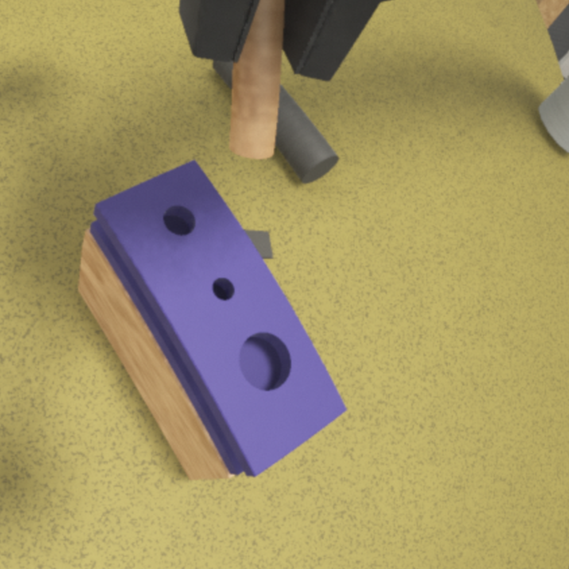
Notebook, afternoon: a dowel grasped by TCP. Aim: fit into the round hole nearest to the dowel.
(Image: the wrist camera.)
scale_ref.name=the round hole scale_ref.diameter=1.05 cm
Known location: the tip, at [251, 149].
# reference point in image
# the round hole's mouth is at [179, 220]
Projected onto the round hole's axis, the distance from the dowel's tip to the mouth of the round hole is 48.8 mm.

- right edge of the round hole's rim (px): [195, 221]
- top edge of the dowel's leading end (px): [245, 140]
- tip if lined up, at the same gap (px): [231, 131]
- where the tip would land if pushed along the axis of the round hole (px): [193, 234]
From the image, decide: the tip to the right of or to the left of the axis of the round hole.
right
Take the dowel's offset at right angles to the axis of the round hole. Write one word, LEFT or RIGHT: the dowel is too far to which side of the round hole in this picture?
RIGHT
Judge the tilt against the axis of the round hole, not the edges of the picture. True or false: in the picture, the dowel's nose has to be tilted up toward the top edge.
True
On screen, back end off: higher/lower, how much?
Higher, 33°
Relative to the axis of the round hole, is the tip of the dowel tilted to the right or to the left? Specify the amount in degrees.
7° right
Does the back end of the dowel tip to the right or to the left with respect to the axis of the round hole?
left
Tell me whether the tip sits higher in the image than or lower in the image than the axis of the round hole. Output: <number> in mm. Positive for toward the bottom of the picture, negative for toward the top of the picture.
+4.5
